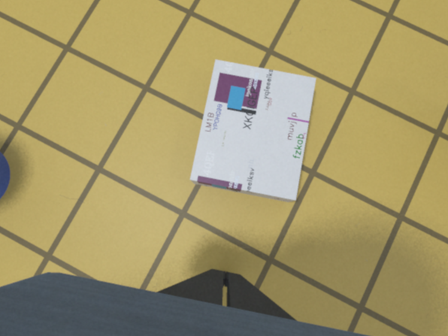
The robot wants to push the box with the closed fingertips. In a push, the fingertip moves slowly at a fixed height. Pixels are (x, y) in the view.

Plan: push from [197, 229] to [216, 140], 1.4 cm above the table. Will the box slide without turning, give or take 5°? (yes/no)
no
